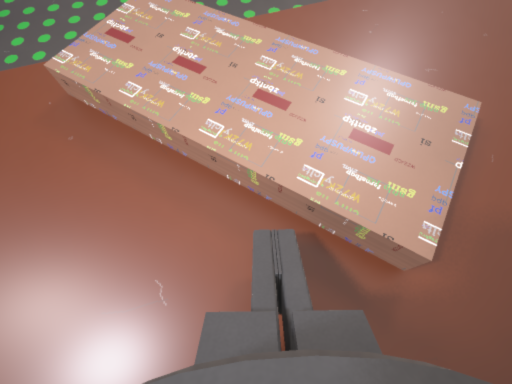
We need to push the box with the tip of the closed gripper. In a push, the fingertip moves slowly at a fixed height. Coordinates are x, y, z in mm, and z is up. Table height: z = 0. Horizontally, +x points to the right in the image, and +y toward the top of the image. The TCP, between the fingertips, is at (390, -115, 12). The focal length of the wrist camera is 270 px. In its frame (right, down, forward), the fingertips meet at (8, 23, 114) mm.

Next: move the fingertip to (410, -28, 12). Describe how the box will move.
It slides, and turns counterclockwise by about 25° (seen from above).

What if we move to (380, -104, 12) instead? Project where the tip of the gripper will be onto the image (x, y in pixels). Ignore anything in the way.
(251, 222)
